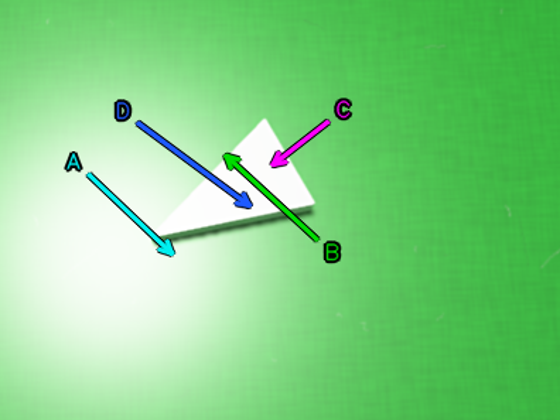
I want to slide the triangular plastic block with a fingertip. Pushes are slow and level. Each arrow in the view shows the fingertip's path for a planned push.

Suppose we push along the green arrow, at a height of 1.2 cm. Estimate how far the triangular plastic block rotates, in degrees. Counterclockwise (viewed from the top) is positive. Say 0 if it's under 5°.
50
